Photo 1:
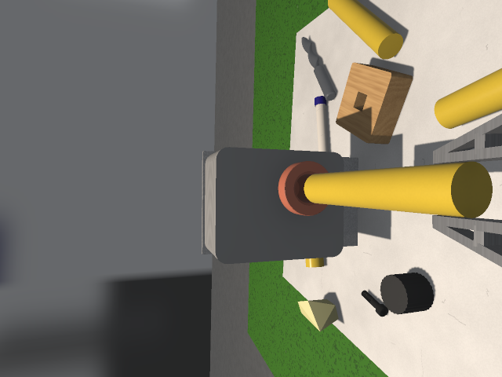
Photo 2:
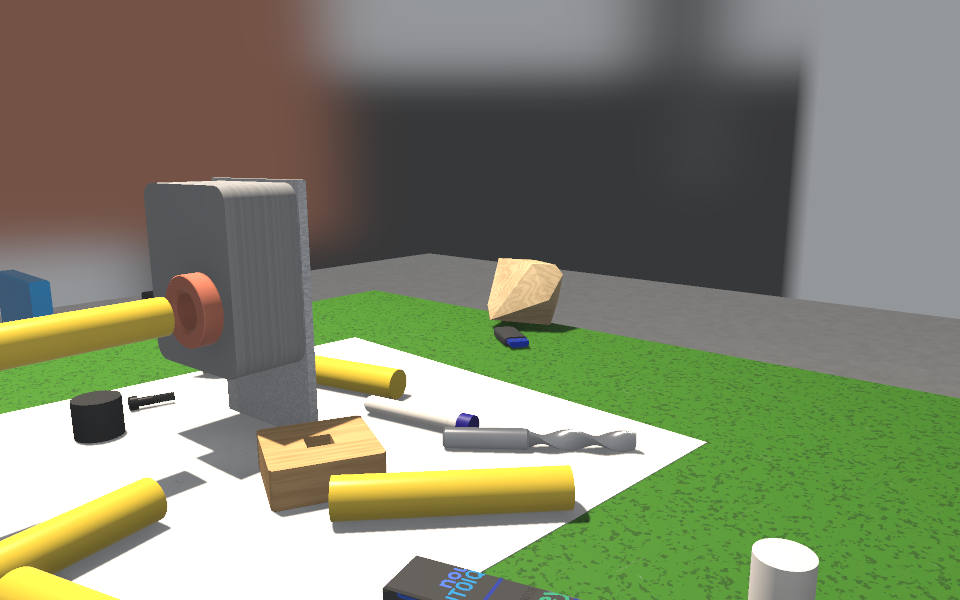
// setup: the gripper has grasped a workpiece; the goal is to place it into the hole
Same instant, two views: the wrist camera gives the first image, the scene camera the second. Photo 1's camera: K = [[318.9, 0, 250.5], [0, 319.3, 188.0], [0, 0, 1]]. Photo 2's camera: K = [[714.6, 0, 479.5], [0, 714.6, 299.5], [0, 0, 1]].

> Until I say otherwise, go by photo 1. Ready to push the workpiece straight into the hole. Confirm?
Yes. It's lined up and straight, so slide it straight in.
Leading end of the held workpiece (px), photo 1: [317, 188]
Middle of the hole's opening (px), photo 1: [309, 188]
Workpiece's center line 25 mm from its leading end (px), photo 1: [343, 188]
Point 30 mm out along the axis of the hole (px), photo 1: [337, 188]
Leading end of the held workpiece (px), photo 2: [164, 316]
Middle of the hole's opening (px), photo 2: [184, 312]
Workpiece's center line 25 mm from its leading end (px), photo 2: [104, 327]
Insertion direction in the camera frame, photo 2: [0.62, -0.16, 0.76]
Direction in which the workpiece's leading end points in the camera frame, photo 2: [0.62, -0.16, 0.76]
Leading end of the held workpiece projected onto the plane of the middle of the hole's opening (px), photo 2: [184, 312]
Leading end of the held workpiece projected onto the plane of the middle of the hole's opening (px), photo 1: [309, 188]
